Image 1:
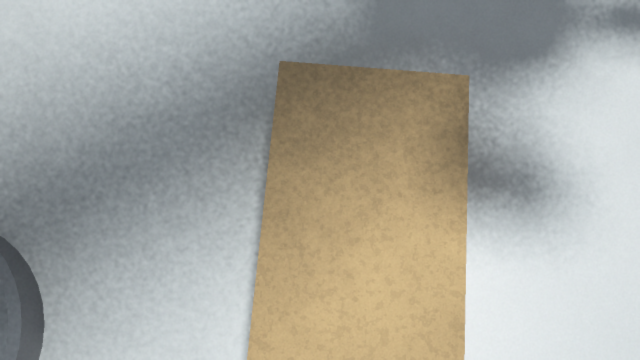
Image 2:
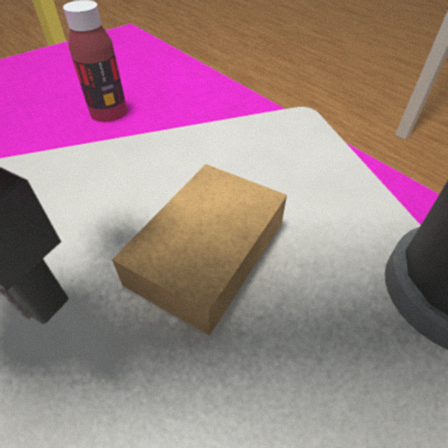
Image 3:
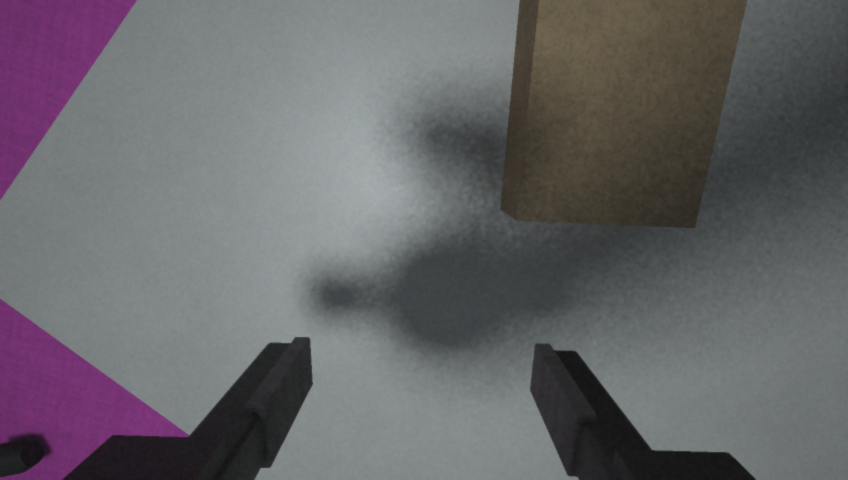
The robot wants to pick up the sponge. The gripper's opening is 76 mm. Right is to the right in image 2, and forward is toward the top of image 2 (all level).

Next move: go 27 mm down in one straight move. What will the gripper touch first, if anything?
Nothing
